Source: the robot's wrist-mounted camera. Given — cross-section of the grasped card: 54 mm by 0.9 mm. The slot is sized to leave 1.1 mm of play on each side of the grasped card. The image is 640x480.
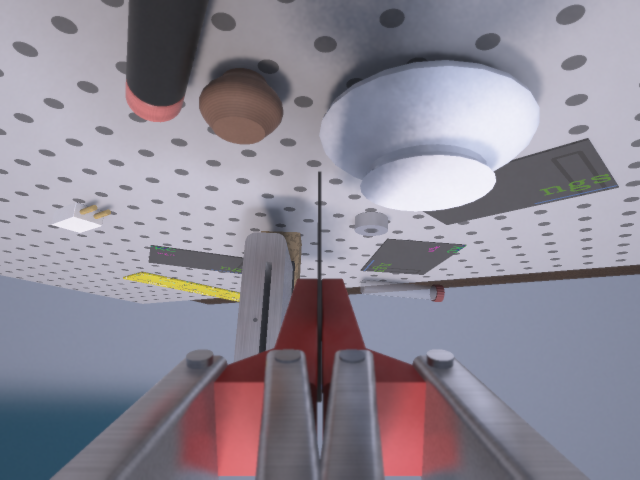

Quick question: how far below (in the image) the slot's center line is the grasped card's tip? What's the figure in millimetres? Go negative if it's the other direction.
+5
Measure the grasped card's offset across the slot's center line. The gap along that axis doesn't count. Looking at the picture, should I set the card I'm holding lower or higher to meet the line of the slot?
higher
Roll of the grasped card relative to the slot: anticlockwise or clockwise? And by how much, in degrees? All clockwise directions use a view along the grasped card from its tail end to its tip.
anticlockwise, 2°
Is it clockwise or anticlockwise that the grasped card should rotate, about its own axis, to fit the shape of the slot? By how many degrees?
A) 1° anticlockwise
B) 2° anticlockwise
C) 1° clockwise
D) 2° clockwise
D
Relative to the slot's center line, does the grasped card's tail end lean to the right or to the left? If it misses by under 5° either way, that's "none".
none
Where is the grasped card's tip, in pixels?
[320, 324]
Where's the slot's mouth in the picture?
[264, 320]
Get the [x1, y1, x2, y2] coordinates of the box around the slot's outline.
[256, 261, 272, 384]
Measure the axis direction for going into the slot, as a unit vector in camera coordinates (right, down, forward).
[0.00, 0.31, 0.95]
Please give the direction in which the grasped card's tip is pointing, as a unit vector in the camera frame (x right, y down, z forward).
[0.00, 0.31, 0.95]
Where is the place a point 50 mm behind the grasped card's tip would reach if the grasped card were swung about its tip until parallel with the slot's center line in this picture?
[320, 304]
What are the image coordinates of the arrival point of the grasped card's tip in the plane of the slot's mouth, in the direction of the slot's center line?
[320, 330]
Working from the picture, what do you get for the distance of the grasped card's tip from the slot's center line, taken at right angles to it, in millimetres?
26 mm
